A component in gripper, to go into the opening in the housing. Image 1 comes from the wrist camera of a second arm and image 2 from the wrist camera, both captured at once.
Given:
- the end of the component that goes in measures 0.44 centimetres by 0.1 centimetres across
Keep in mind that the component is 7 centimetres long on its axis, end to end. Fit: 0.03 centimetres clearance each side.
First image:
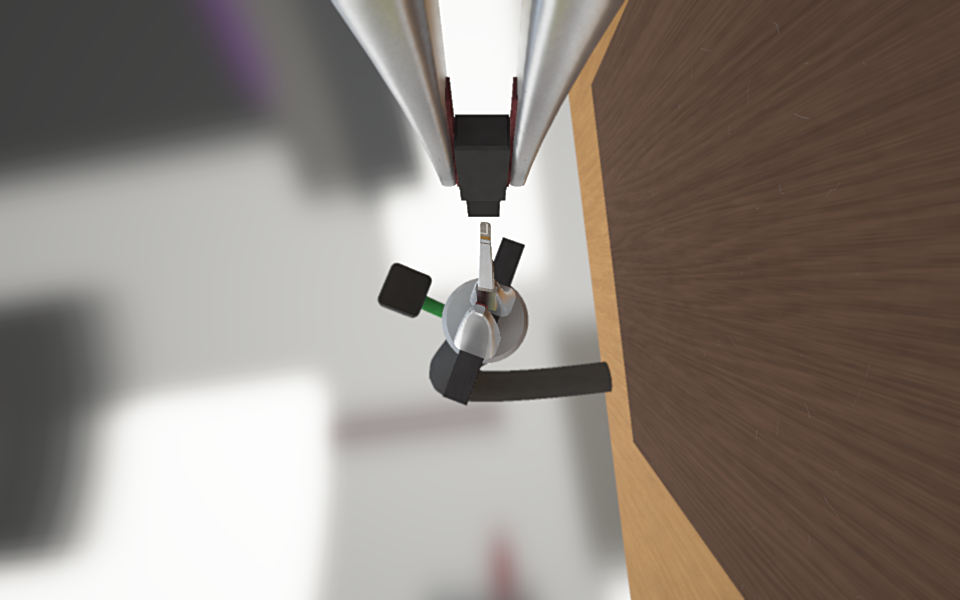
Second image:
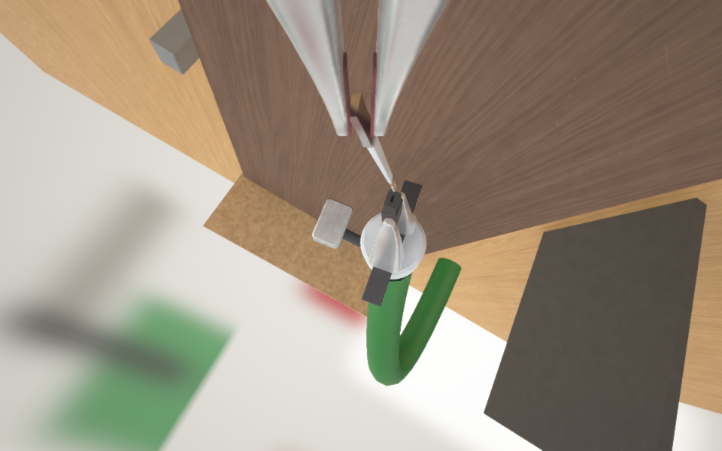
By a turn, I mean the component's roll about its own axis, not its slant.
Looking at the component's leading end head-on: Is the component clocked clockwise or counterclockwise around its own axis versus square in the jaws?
counterclockwise
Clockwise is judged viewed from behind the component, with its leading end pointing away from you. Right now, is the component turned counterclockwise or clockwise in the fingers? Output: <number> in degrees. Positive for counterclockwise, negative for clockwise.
-10.1
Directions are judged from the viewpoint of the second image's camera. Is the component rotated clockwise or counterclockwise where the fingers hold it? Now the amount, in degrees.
10.1 degrees clockwise
